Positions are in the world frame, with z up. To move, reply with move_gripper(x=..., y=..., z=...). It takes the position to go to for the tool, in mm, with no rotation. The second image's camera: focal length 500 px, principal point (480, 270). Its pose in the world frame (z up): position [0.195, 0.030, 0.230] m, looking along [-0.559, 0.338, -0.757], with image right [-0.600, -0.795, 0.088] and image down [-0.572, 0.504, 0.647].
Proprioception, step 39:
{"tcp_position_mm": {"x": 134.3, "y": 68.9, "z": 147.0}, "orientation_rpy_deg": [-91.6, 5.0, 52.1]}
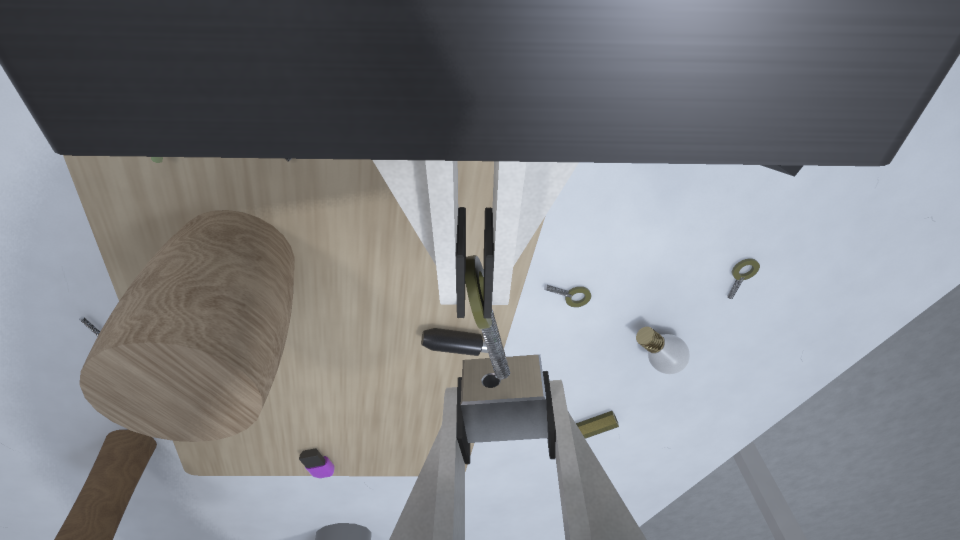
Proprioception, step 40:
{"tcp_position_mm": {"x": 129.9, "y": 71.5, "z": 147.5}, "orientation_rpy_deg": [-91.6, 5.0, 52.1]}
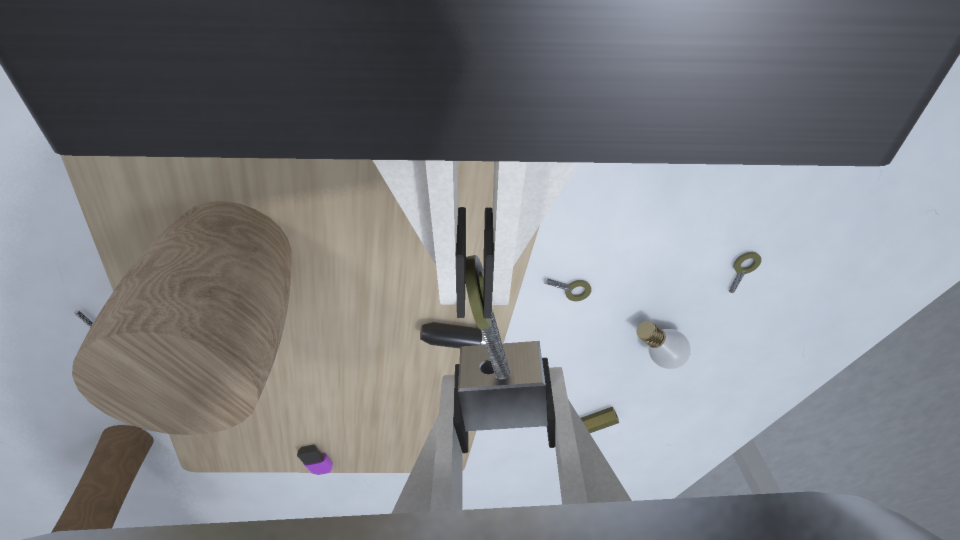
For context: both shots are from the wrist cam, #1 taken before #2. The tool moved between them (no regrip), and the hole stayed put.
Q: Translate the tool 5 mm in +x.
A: move_gripper(x=134.9, y=71.5, z=147.5)
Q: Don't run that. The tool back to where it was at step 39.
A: move_gripper(x=134.3, y=68.9, z=147.0)
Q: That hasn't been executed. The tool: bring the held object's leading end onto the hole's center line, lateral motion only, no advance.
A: move_gripper(x=131.2, y=74.3, z=143.9)
